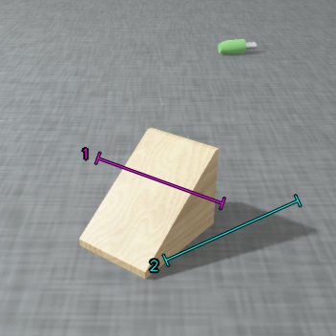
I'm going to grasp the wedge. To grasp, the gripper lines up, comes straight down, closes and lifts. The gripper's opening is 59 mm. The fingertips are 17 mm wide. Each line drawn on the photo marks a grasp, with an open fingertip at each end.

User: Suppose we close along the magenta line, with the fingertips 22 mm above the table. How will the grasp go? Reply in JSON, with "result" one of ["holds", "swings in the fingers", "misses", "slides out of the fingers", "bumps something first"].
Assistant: {"result": "holds"}
